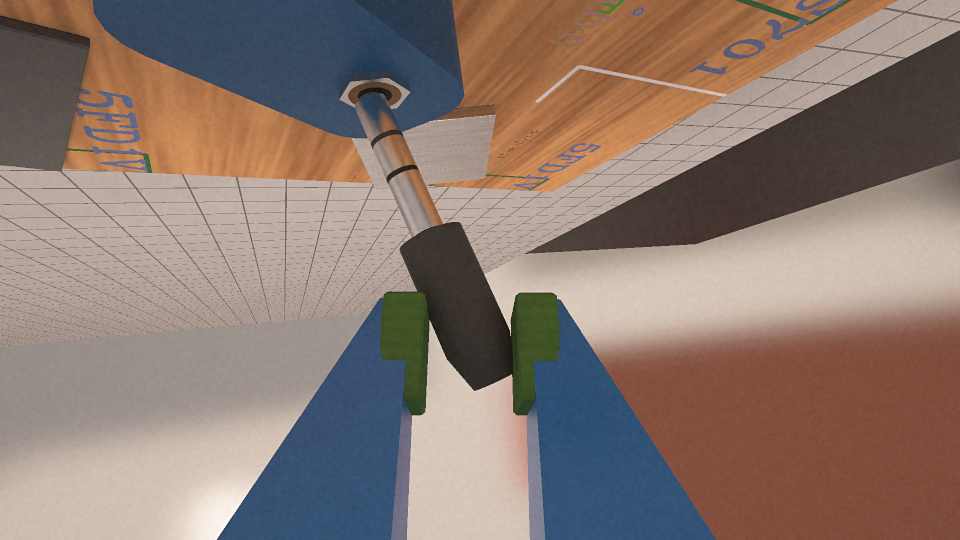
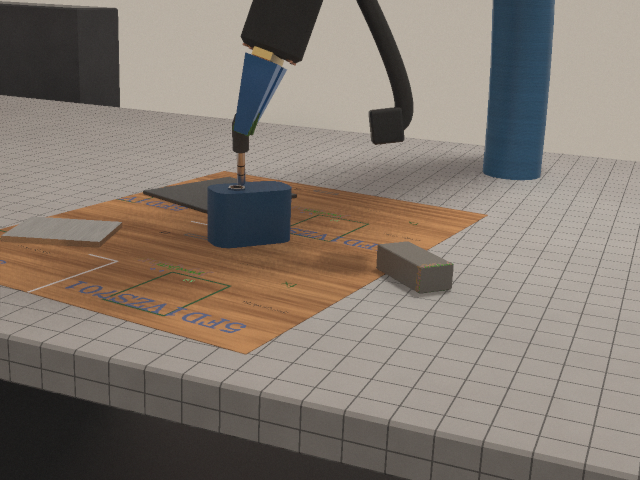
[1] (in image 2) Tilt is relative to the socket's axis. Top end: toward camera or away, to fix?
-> away
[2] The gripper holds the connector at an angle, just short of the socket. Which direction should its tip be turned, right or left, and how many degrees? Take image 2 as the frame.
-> Left, 1.8 degrees
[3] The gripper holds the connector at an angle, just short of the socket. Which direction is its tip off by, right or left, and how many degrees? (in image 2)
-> Right, 1.8 degrees
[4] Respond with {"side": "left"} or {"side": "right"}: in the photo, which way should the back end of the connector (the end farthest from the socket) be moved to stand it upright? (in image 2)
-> {"side": "right"}
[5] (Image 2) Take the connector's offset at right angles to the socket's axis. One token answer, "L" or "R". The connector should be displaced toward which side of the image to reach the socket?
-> L
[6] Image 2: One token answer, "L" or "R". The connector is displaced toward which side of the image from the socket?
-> R
